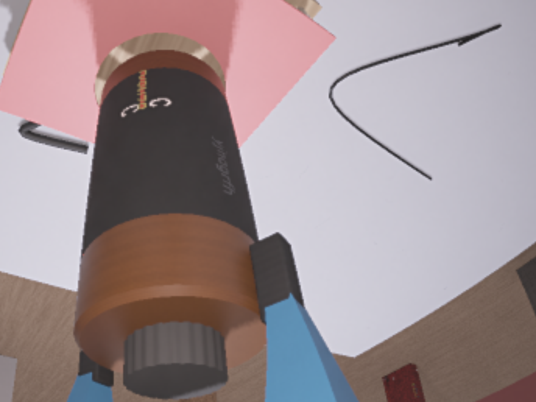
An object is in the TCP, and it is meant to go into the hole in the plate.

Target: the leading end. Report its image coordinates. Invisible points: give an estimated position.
(163, 102)
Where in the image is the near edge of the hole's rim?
(157, 32)
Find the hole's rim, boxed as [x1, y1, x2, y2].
[94, 33, 225, 141]
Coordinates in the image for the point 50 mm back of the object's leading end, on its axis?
(167, 171)
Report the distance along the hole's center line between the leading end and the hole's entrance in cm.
0.77 cm
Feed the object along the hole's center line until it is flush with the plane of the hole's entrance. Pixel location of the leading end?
(163, 94)
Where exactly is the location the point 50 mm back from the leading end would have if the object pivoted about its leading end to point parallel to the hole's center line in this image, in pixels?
(166, 171)
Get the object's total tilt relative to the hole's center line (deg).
0°
